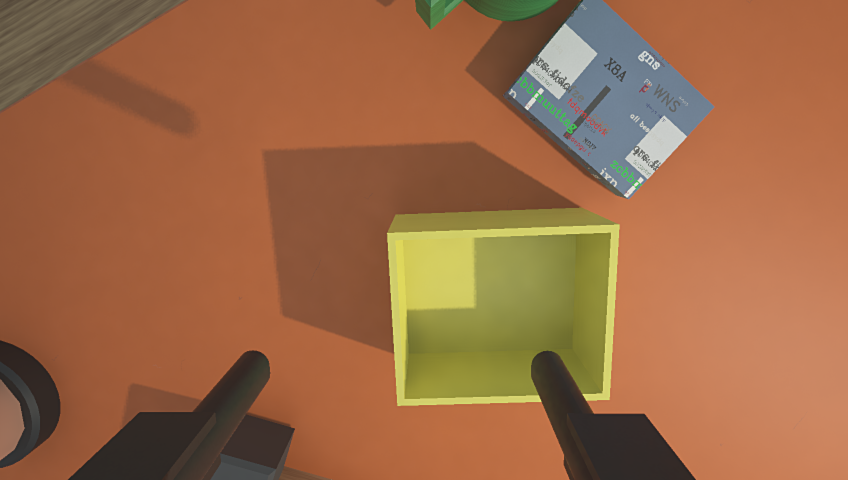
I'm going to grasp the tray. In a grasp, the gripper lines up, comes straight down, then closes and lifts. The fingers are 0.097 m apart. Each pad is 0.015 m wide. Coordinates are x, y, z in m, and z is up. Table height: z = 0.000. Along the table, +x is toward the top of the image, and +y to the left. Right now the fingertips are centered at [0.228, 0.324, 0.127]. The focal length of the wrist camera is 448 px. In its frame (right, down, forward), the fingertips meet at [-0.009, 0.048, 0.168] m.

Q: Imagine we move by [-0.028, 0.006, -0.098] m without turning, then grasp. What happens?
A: It's held firmly, and lifts cleanly.
